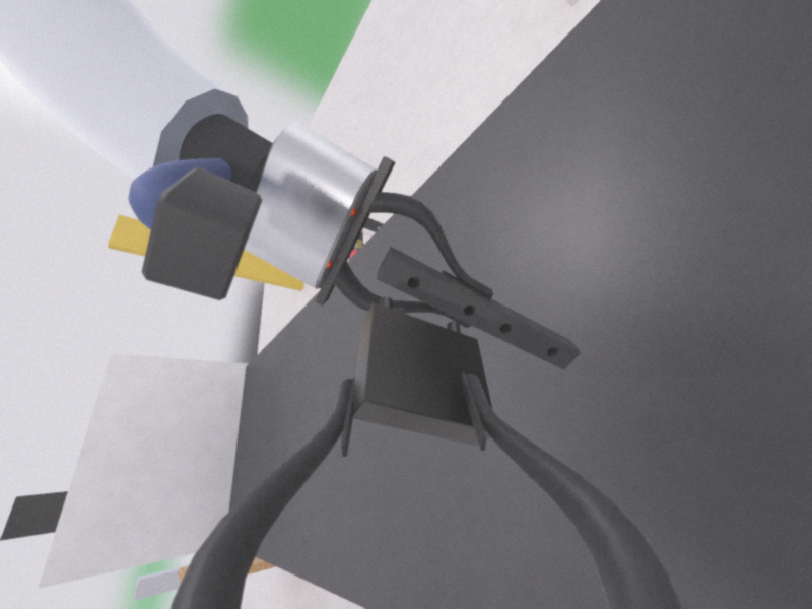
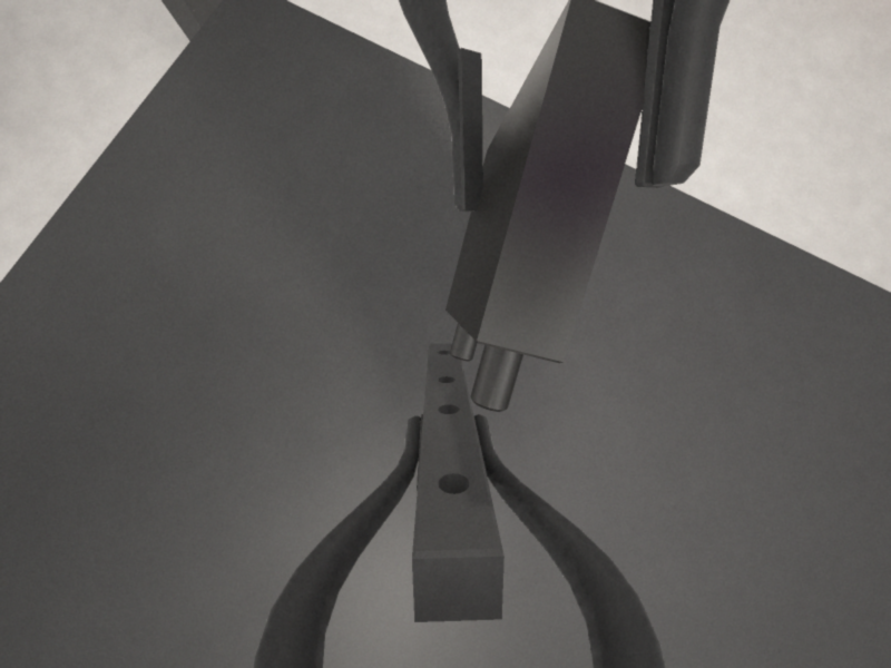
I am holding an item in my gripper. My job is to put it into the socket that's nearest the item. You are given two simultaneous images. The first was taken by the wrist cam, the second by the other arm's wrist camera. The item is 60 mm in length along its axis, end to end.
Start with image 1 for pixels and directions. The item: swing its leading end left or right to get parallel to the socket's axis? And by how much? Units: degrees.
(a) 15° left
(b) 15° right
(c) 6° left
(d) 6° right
c
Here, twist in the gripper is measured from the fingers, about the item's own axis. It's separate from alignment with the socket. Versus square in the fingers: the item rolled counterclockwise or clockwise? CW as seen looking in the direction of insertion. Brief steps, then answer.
Across its leading end, its midline runs from [379, 298] to [458, 326]
Square in the fingers, that would run from [376, 313] to [464, 312]
So it's rolled about 27° clockwise
Answer: clockwise
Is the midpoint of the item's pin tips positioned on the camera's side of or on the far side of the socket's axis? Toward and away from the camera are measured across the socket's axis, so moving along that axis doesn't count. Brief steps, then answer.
Image 1: leading end at [420, 313], socket at [442, 297]
Image 2: leading end at [471, 376], socket at [450, 439]
Let g be the gap along the axis, d the offset away from image 1's camera, and s the offset to the right in image 1
s ≈ -13.7 mm
In image 1 it looks 4.4 mm out along the axis: 0.46 g + 0.89 d + 0.07 s = 4.4
In image 2 it looks 14.1 mm out along the axis: 0.86 g + 0.37 d + 0.36 s = 14.1
Solving: g = 25.1 mm, d = -7.0 mm
Answer: camera's side
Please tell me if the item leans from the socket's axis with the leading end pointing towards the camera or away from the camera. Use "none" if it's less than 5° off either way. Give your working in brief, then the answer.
Leading end at [420, 313]
50 mm back along its center line: [425, 402]
If it were straight, that would be at [431, 377]
The difference has a component of 26.7 px away from the camera
At about 2.0 px/mm, that's 26.7 / 2.0 = 13.4 mm
Its tail end leans asin(13.4 / 50) = 16° that way, so its leading end points towards the camera
Answer: towards
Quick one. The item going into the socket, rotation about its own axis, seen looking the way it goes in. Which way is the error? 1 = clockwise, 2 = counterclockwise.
2
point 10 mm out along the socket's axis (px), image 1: [444, 304]
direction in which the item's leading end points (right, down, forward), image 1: [-0.01, -0.69, 0.72]
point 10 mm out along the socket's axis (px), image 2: [450, 407]
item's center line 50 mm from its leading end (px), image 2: [532, 156]
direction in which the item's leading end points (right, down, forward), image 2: [-0.25, 0.96, 0.12]
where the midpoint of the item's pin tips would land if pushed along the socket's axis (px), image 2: [470, 470]
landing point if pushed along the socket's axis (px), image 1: [417, 292]
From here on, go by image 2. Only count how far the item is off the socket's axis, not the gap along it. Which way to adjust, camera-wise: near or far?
Far.
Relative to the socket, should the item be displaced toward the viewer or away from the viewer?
Away from the viewer
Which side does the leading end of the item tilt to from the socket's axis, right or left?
left
